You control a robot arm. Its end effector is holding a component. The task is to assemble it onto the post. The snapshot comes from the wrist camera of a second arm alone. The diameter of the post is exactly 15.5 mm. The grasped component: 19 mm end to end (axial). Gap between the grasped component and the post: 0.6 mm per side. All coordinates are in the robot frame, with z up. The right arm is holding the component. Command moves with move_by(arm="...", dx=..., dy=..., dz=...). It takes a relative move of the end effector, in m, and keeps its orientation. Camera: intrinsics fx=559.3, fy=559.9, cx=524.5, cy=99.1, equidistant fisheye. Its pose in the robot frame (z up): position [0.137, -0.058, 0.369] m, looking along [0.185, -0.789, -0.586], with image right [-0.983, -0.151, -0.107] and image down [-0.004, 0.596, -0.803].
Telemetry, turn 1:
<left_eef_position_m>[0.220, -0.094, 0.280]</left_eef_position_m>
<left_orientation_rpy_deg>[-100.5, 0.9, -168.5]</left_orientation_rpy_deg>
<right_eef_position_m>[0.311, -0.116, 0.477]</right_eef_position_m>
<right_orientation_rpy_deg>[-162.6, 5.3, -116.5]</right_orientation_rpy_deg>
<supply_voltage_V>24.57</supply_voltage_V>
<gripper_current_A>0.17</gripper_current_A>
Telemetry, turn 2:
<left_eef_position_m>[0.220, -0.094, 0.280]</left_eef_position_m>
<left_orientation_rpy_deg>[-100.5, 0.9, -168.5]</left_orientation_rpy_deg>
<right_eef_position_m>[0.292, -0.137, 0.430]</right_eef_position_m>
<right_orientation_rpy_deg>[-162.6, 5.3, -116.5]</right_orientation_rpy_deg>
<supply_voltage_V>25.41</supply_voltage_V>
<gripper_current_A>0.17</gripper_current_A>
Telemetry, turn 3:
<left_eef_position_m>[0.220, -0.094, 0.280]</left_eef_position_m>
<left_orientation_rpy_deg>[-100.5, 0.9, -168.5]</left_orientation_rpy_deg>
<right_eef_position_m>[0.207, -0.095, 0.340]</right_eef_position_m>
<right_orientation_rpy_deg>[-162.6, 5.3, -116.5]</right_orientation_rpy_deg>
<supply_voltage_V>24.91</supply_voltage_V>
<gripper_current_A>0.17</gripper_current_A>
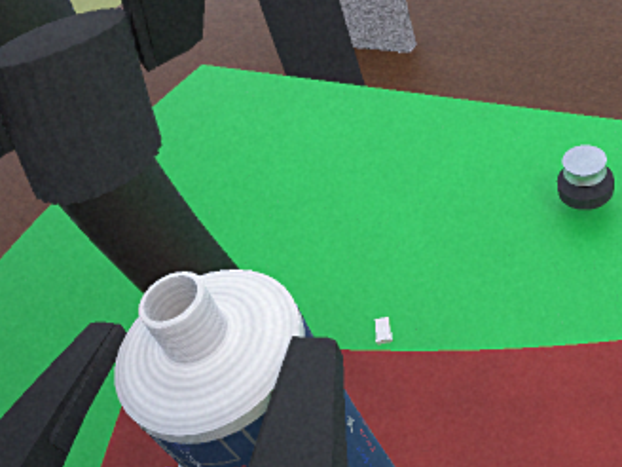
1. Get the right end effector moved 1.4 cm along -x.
move_by(arm="right", dx=-0.014, dy=0.000, dz=0.000)
